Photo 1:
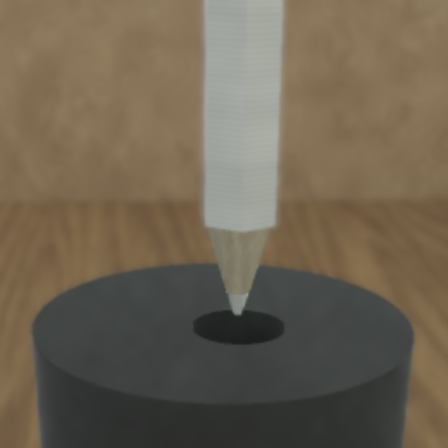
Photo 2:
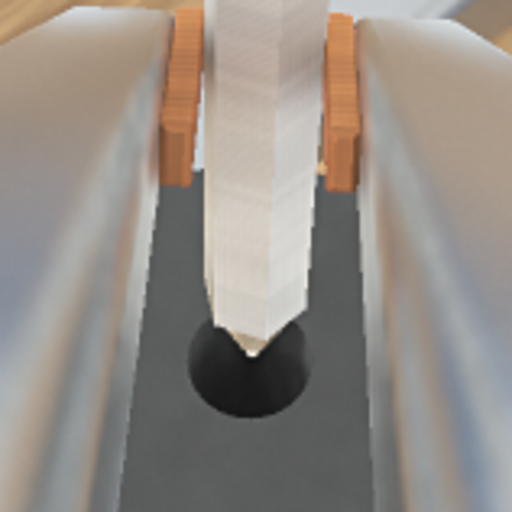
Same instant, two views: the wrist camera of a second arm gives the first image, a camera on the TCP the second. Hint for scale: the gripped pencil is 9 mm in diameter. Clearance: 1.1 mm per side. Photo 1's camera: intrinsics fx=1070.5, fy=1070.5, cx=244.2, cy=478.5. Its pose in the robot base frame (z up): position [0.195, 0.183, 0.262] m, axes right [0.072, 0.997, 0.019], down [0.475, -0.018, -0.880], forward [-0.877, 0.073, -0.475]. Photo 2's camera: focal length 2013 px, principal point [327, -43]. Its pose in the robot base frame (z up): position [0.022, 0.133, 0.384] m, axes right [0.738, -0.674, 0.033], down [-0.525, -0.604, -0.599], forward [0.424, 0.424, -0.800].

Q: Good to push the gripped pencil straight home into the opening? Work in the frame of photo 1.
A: Yes. It's lined up and straight, so guide it straight in.
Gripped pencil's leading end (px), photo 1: [237, 313]
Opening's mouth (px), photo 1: [238, 326]
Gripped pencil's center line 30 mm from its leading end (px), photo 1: [242, 41]
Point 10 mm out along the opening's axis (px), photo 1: [240, 244]
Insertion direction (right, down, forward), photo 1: [-0.02, 0.87, 0.49]
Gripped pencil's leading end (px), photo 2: [252, 352]
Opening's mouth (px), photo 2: [249, 360]
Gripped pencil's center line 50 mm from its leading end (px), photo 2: [264, 25]
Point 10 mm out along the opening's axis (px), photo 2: [251, 307]
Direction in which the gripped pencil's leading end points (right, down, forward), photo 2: [-0.05, 0.61, 0.79]
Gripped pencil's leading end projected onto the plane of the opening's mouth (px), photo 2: [252, 361]
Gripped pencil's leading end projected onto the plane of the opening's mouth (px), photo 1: [237, 326]
